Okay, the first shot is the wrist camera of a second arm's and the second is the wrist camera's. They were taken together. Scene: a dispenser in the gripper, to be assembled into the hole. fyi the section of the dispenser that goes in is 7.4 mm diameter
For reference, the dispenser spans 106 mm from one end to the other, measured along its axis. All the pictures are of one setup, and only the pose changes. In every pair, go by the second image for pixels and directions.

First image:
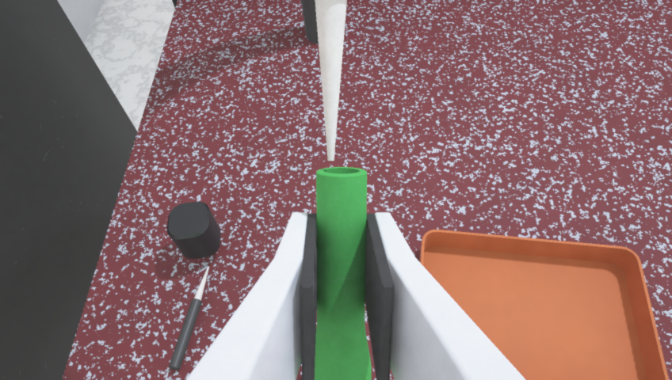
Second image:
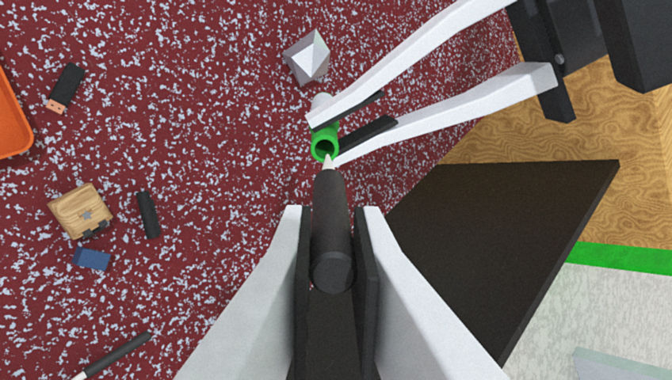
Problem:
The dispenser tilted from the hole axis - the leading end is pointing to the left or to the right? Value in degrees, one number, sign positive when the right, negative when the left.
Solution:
0
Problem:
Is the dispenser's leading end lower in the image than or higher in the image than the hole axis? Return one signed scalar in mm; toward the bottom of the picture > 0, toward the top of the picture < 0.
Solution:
2.3
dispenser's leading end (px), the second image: (327, 155)

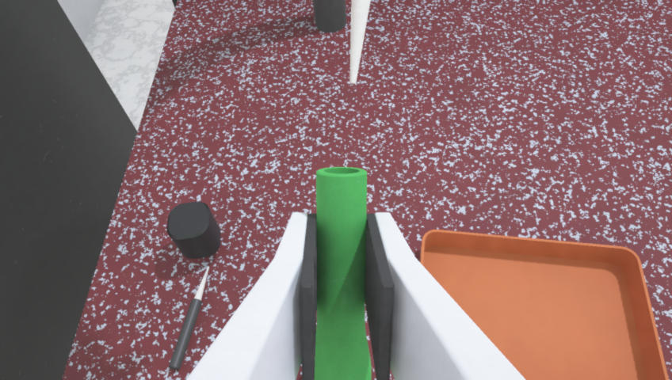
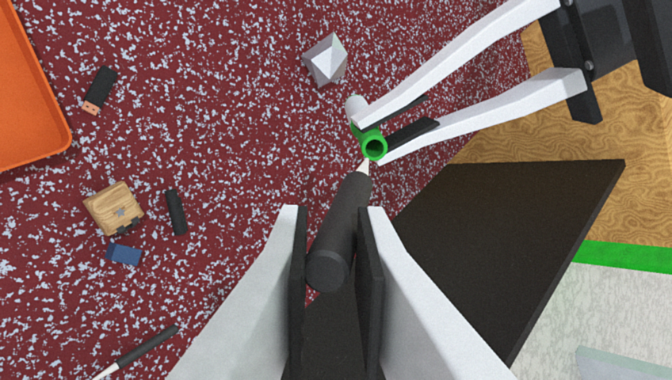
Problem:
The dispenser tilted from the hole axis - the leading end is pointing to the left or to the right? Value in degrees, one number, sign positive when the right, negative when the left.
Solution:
10
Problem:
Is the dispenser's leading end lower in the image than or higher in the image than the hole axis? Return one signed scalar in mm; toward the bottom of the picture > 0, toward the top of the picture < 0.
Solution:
-0.3
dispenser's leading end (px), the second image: (367, 159)

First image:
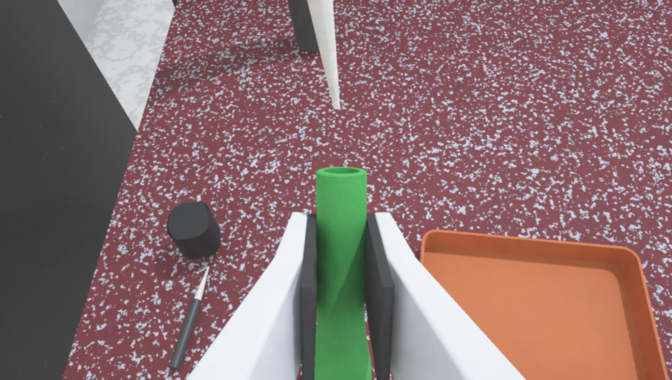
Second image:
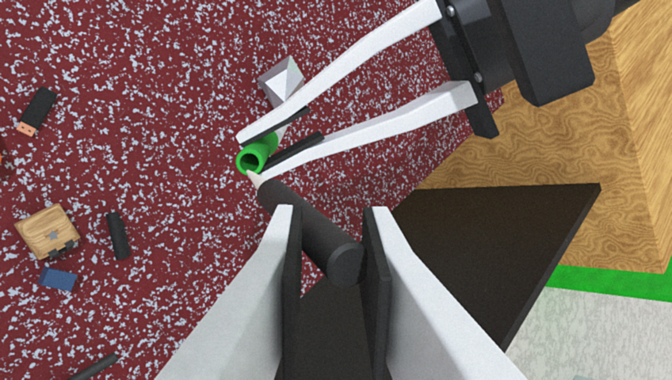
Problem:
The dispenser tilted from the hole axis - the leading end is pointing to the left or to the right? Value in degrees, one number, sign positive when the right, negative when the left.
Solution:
-21
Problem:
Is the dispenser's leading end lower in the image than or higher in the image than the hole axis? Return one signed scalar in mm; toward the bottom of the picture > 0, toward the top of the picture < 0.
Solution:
0.6
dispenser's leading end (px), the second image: (247, 171)
